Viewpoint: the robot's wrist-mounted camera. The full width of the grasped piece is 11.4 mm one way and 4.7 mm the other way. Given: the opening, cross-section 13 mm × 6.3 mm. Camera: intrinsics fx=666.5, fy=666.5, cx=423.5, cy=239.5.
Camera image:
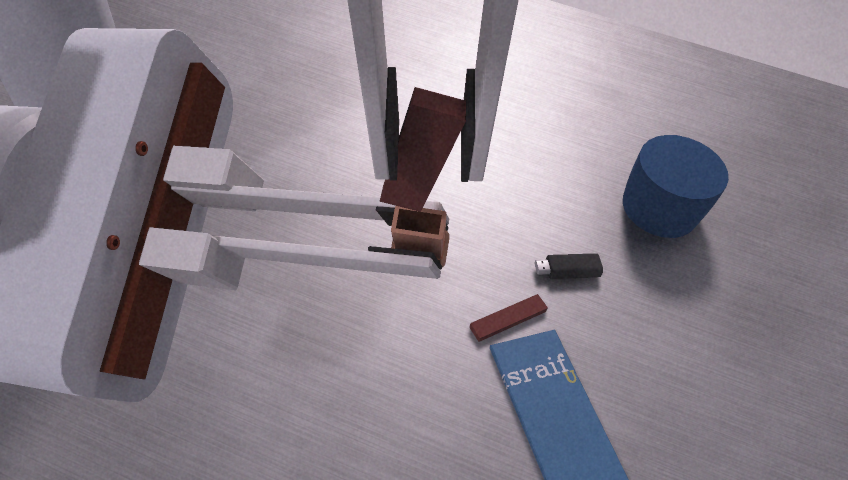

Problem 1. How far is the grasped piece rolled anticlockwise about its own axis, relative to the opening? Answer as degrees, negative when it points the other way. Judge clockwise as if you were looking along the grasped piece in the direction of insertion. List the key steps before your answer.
Across its leading end, its midline runs from (381, 194) to (422, 204)
Matched to the opening, that would run from (380, 194) to (422, 203)
So it's rolled about 2° clockwise
So: -2
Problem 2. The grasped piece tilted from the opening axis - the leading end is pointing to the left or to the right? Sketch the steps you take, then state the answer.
Leading end at (401, 199)
50 mm back along its center line: (440, 104)
If it were straight, that would be at (391, 113)
The difference has a component of 49.8 px to the right
At about 5.04 px/mm, that's 49.8 / 5.04 = 9.9 mm
Its tail end leans asin(9.9 / 50) = 11° that way, so its leading end points to the left
So: left
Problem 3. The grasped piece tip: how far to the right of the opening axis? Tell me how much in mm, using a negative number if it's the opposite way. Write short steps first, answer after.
Leading end at (401, 199), opening at (418, 221)
Gap along the axis ≈ 21.6 mm
Pushed straight in, it lands at (404, 223)
Its miss has a component of 14.2 px to the left
Scale that way ≈ 3.33 px/mm
Offset = 14.2 / 3.33 = 4.3 mm
So: -4.3
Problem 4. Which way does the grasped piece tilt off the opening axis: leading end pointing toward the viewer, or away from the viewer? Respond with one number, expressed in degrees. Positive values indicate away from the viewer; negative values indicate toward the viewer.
-2
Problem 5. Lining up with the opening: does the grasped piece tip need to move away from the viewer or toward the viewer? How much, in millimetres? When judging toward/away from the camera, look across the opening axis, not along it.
away, 0.2 mm
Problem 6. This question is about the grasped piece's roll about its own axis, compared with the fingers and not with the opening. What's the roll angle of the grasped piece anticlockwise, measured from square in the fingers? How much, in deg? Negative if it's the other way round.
-10
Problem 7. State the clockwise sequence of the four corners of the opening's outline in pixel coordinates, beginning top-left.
(399, 208), (441, 215), (438, 234), (395, 228)
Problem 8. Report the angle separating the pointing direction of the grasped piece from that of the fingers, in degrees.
11°
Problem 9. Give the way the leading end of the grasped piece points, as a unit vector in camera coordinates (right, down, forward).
[-0.18, 0.32, 0.93]
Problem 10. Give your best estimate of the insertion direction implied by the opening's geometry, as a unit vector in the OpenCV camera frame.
[0.01, 0.28, 0.96]
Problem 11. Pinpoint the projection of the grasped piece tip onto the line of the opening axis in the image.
(417, 197)
